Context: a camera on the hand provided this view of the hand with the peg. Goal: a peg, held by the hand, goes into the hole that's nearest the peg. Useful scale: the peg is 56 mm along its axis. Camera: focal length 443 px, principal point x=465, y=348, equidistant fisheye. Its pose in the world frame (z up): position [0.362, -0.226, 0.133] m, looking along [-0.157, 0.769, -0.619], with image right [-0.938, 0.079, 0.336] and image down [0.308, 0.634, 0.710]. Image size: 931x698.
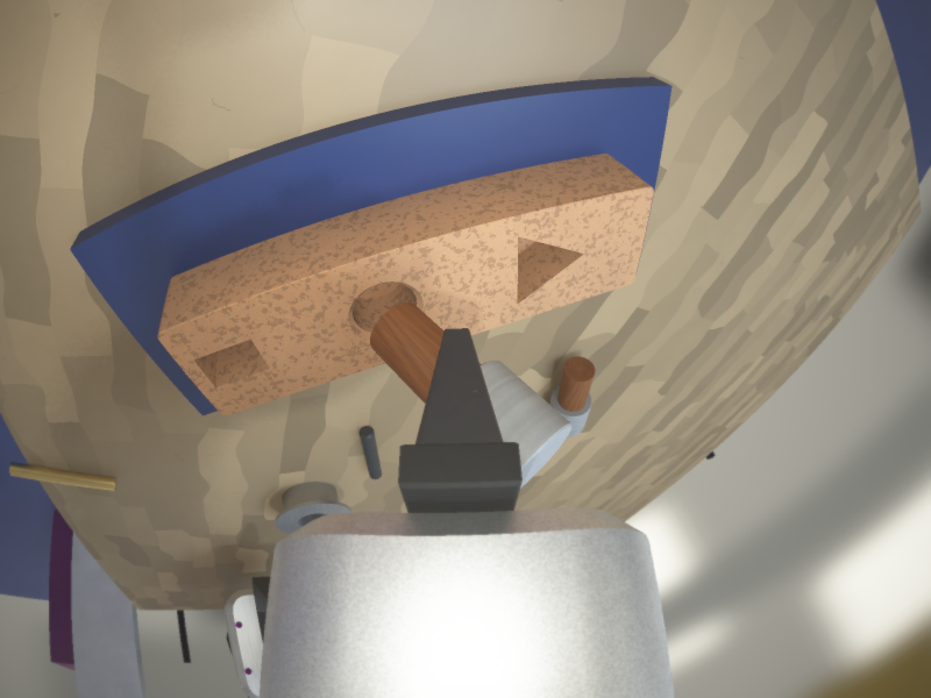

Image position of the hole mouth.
x=386, y=312

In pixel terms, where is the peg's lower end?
x=395, y=328

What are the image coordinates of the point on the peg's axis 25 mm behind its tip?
x=452, y=383

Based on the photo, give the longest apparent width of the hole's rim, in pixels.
66 px

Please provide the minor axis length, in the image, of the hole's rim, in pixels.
48 px

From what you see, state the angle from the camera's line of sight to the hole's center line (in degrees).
44°

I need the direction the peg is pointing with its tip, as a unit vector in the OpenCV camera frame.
[-0.68, -0.61, 0.41]

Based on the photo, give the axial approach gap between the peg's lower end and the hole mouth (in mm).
6.3 mm

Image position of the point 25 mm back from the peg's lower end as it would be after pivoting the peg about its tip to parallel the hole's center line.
x=418, y=395

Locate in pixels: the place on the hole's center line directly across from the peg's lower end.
x=391, y=326

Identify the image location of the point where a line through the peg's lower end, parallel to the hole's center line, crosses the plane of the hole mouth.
x=390, y=313

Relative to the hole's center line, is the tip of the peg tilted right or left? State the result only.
Left

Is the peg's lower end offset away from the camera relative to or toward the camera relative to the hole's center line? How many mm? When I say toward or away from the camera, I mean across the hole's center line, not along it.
Away, 0.9 mm

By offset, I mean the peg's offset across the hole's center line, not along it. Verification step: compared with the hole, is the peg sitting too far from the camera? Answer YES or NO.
YES

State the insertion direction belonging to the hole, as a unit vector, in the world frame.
[0.00, 0.00, -1.00]

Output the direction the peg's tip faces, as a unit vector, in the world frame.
[0.38, -0.12, -0.92]

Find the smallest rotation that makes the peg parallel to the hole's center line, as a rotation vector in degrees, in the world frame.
[7, 23, 0]

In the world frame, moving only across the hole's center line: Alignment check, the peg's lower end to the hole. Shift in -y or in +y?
-y

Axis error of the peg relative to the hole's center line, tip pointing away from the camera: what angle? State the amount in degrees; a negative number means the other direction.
-8
